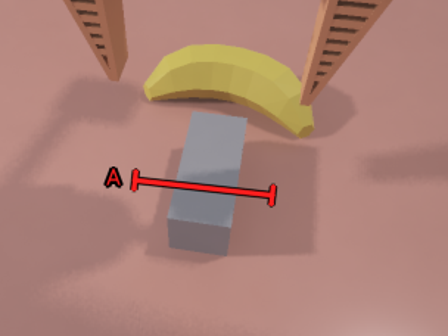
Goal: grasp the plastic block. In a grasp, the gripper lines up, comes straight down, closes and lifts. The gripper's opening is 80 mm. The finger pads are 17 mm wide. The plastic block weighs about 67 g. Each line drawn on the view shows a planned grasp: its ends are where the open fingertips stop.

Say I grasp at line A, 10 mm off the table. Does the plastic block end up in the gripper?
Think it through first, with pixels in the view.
Open fingertips: [134, 180] and [272, 195]
Way in: clear.
The fingers overlap it by 21 mm from their tips.
Width at the pads: 32 mm
Once gripped, the pads press on it head-on.
Weight: about 67 g
Center of mass: [209, 181], 1 mm horizontally from the middle of where it's gripped
The pads can hold that.
Answer: Yes
